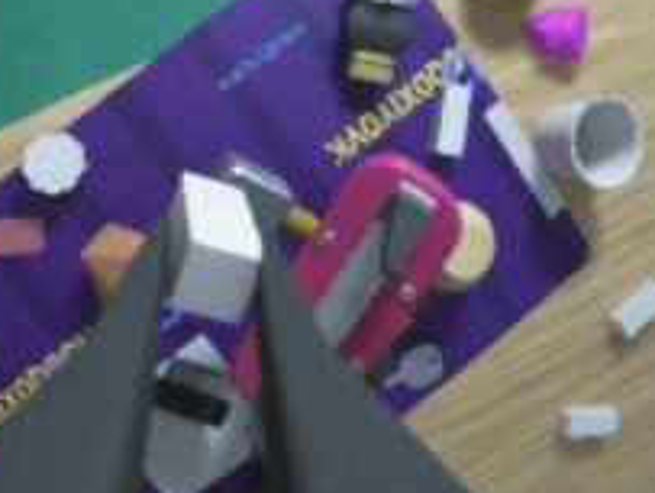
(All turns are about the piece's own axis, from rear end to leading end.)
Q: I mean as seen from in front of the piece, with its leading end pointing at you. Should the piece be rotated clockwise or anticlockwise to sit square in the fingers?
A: clockwise
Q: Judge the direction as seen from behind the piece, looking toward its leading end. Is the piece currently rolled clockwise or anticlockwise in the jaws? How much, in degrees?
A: clockwise, 19°
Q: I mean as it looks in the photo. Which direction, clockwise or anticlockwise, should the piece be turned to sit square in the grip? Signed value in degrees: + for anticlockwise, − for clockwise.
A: 19
